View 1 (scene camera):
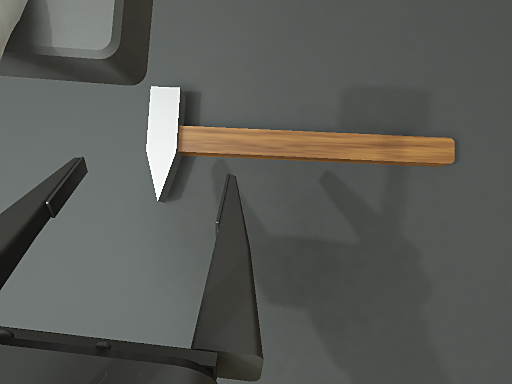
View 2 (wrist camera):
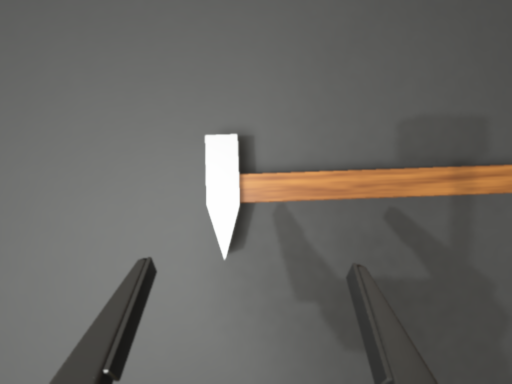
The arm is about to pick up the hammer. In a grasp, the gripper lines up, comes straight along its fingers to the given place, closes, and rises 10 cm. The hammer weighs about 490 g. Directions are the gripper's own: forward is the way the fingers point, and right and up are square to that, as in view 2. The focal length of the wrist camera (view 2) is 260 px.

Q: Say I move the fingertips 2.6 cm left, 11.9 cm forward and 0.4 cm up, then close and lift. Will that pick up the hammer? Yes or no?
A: No

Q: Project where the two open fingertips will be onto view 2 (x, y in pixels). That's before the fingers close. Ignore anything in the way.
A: [167, 128] and [278, 131]

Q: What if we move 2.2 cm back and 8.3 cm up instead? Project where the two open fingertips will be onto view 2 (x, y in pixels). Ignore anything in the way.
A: [3, 99] and [507, 117]

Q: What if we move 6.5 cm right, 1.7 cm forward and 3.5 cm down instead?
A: [288, 276] and [436, 280]

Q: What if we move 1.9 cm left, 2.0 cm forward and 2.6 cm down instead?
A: [142, 259] and [294, 263]

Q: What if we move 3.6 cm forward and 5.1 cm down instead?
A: [188, 261] and [315, 265]

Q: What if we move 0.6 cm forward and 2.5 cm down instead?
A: [169, 280] and [333, 285]

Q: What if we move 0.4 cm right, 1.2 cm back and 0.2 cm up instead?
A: [153, 286] and [367, 293]

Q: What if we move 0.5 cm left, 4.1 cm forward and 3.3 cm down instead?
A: [178, 237] and [311, 242]

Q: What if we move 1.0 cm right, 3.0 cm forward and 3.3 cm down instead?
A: [197, 253] and [338, 258]
